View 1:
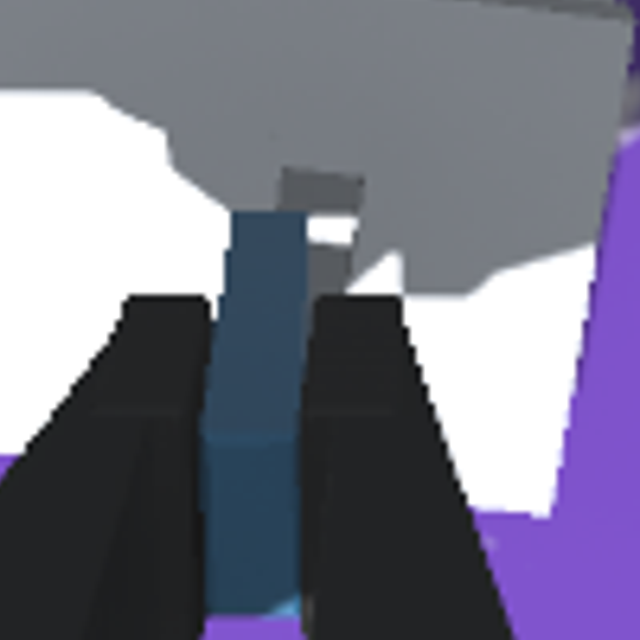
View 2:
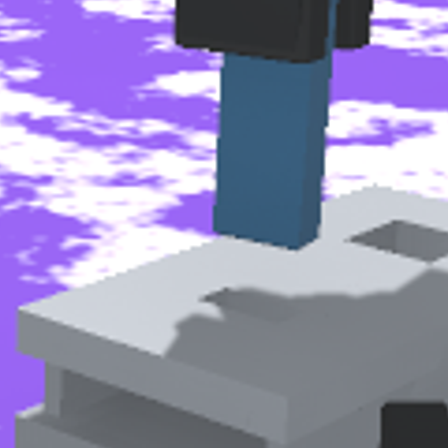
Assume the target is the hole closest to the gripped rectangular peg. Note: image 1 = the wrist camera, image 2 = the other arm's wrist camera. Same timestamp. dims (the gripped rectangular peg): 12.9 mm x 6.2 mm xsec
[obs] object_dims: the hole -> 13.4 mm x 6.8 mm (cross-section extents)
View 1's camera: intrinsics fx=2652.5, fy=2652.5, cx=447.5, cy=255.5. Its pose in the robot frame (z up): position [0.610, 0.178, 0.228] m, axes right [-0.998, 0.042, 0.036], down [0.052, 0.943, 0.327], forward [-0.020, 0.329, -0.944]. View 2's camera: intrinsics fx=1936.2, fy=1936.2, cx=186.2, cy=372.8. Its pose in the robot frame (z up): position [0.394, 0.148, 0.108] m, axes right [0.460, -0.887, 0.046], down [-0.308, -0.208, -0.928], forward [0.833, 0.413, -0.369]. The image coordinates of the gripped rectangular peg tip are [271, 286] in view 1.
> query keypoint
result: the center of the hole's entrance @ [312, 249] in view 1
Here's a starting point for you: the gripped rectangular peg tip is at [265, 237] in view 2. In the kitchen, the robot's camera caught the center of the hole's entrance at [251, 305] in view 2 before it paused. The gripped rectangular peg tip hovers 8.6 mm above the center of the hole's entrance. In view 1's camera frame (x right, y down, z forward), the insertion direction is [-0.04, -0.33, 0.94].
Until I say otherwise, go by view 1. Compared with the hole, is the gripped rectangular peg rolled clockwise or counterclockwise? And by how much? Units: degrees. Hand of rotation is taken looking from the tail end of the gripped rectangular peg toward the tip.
counterclockwise, 8°
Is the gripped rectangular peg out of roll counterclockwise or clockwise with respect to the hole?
counterclockwise
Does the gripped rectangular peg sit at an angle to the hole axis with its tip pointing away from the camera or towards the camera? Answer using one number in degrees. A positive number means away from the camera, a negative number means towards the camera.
0
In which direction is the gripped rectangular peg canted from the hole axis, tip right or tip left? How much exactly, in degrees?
0°
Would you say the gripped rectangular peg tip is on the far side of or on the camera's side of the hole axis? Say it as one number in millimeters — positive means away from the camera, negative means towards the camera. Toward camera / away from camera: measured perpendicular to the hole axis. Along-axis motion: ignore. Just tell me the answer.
0.3
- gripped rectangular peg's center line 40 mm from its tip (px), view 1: [255, 495]
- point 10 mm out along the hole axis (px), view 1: [310, 290]
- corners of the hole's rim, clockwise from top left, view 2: [196, 299], [226, 287], [307, 311], [277, 323]
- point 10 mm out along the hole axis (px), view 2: [256, 233]
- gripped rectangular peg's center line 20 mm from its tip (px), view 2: [275, 90]
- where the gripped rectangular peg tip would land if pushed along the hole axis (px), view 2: [261, 298]
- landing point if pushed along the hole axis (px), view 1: [274, 251]
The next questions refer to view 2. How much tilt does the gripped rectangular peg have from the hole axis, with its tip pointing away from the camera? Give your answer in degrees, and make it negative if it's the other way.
0
